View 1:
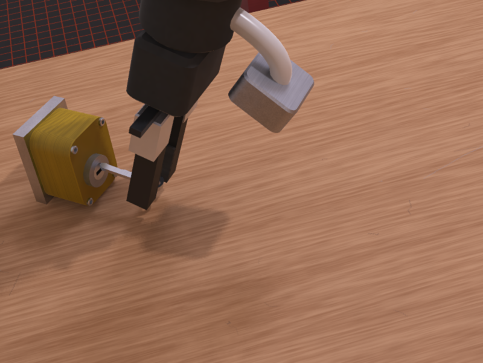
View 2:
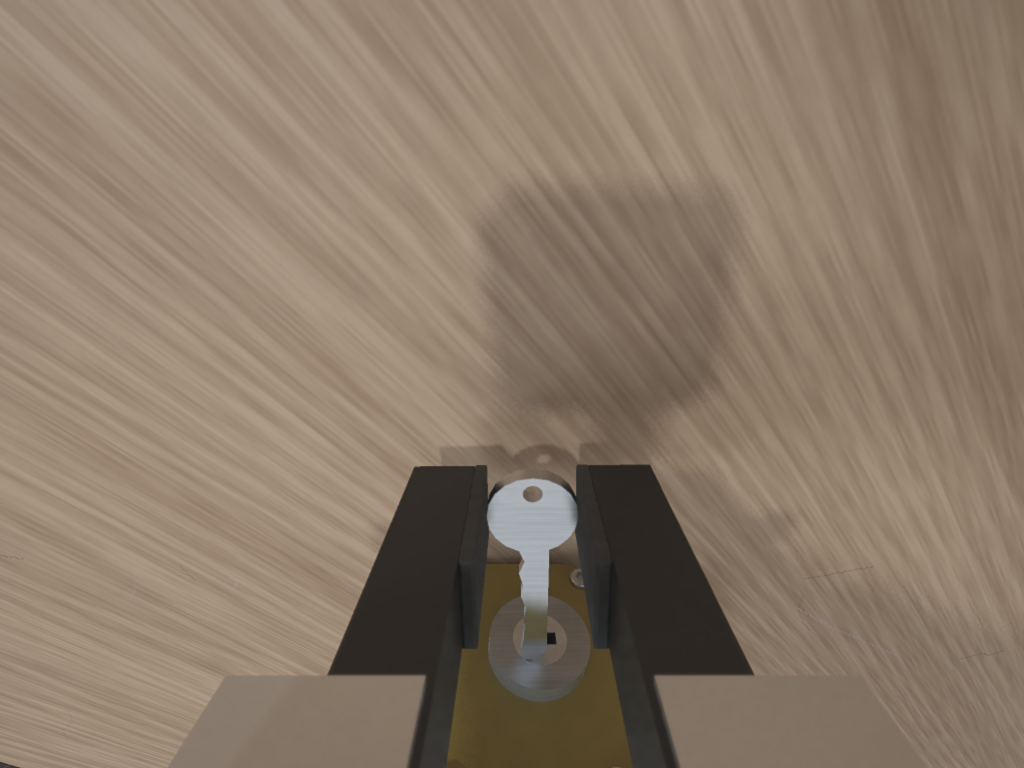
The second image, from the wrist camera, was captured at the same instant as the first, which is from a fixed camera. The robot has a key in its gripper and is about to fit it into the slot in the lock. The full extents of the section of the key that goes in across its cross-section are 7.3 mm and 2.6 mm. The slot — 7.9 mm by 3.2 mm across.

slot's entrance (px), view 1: x=99, y=171
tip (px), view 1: x=100, y=164
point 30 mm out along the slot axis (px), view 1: x=132, y=180
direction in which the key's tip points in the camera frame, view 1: [-0.92, -0.31, 0.23]
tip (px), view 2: x=530, y=654
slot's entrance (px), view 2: x=540, y=638
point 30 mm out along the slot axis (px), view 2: x=554, y=561
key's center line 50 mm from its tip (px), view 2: x=532, y=479
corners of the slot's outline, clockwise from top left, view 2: x=523, y=632, x=555, y=632, x=556, y=644, x=524, y=645
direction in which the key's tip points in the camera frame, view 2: [0.01, 0.90, 0.43]
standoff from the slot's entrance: 0.5 mm
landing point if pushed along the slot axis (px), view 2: x=530, y=655
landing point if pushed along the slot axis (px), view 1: x=100, y=164

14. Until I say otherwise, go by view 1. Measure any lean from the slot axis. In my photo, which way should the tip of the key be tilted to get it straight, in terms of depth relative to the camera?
Away from the camera

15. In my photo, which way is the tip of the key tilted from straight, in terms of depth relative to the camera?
Toward the camera

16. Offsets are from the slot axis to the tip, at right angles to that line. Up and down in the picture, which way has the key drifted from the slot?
Up

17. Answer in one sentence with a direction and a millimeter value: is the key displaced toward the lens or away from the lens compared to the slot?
It is displaced 1.2 mm toward the lens.

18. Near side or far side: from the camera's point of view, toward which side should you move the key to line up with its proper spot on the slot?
Far side

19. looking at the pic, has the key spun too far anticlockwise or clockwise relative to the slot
clockwise

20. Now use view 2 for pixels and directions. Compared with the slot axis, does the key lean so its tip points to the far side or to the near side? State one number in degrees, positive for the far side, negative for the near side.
-9

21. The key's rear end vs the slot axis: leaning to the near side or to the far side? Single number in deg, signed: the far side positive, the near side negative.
9

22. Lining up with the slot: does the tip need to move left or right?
right
